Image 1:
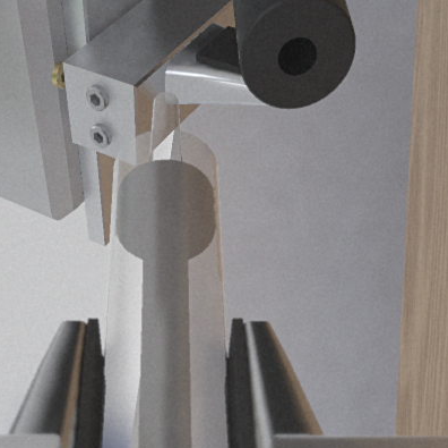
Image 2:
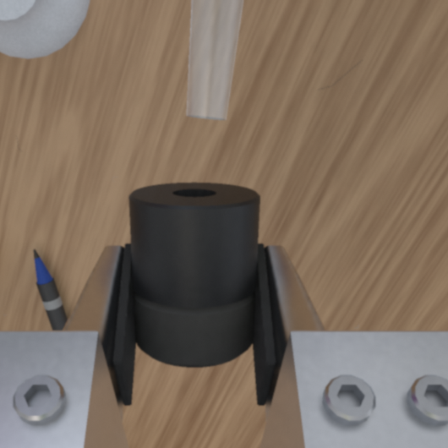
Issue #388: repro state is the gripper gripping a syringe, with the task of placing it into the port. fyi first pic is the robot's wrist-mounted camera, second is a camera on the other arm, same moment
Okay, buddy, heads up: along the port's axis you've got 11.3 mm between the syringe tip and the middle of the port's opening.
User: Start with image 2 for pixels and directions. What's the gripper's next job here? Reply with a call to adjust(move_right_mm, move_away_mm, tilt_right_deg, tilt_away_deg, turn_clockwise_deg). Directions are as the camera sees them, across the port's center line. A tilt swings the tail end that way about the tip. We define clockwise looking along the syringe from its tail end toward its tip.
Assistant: adjust(-1.3, 21.6, -5, 0, 0)
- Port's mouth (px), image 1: (297, 56)
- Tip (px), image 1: (166, 102)
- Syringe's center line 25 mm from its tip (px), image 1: (165, 218)
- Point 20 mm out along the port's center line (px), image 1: (311, 127)
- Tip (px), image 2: (206, 117)
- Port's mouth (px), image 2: (194, 192)
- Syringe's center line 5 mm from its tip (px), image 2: (211, 61)
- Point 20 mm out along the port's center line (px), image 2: (194, 36)
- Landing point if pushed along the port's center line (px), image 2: (205, 230)
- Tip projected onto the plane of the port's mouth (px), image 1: (166, 64)
